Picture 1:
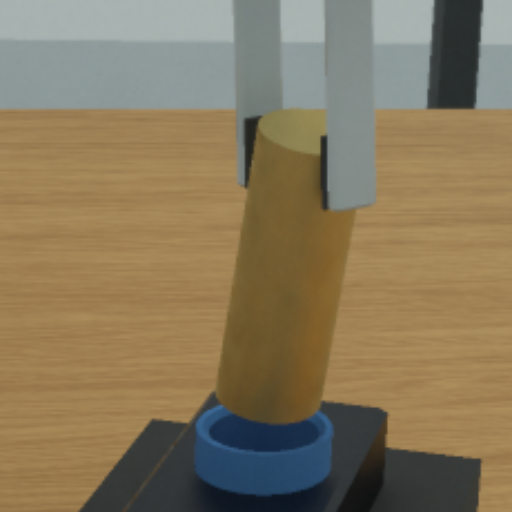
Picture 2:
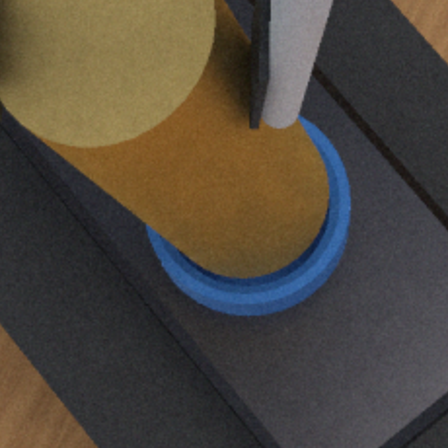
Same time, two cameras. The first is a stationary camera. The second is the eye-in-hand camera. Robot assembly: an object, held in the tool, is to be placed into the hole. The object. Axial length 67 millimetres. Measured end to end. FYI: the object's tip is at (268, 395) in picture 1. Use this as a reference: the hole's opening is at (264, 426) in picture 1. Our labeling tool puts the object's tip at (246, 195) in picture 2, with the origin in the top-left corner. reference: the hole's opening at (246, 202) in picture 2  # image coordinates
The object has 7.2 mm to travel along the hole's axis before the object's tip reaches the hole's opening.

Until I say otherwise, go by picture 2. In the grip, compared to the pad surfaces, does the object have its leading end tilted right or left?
Right

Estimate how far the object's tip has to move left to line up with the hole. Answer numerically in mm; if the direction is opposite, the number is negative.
0

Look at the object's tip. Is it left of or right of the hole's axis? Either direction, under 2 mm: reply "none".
none

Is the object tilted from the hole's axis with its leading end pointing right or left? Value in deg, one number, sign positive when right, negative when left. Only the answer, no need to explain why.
+10

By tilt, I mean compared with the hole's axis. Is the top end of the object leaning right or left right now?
Left

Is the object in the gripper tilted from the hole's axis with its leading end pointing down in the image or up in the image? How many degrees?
0°

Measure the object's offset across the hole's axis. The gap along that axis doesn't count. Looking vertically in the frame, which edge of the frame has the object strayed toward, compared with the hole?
The bottom edge

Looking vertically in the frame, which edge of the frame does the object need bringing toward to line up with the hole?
The top edge

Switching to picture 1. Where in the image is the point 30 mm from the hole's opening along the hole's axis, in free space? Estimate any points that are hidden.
(270, 303)

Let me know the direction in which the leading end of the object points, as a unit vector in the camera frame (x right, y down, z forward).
[-0.20, 0.92, 0.35]

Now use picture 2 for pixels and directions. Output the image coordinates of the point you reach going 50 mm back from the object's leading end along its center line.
(146, 83)

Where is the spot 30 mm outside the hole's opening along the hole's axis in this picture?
(233, 143)

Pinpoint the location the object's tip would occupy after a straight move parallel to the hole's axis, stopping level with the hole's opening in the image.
(248, 208)

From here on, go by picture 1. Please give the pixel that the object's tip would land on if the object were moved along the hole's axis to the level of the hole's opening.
(266, 424)

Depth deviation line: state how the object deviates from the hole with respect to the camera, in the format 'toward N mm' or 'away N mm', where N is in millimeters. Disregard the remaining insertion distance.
away 1 mm

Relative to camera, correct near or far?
Near
